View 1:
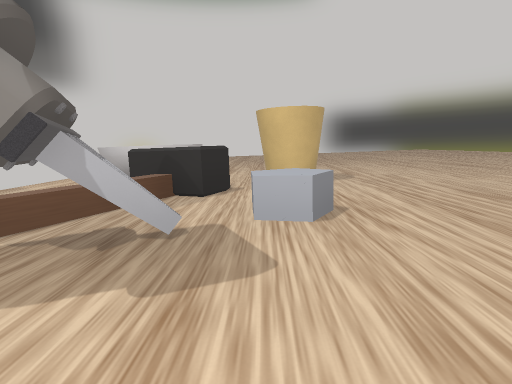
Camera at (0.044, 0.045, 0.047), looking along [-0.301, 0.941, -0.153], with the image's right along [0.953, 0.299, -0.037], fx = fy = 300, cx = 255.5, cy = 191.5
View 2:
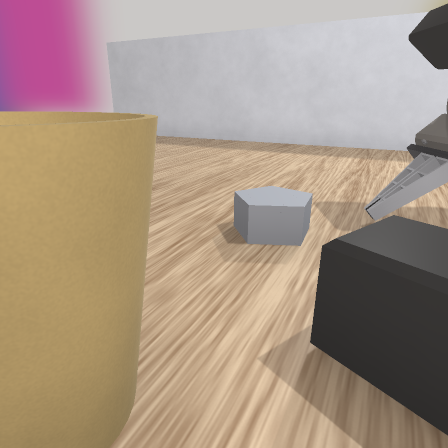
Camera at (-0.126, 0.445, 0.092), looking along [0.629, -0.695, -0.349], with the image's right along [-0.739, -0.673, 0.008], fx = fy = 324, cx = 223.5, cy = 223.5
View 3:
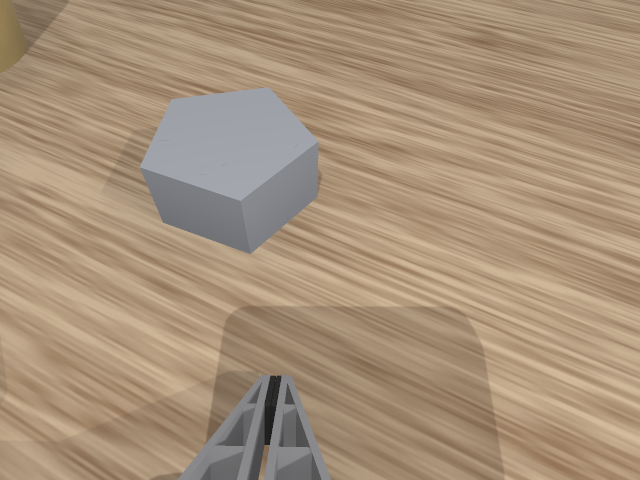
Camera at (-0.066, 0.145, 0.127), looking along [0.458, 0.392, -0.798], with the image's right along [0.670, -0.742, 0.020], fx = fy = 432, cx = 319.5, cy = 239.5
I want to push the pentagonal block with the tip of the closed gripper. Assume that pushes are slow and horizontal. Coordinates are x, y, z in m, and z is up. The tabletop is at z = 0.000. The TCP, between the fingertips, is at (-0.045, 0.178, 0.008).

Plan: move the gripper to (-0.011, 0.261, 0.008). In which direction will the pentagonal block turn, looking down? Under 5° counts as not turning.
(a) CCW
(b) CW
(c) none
b

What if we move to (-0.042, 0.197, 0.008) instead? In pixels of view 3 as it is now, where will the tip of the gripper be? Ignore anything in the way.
(235, 342)

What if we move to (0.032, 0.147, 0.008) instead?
(511, 283)
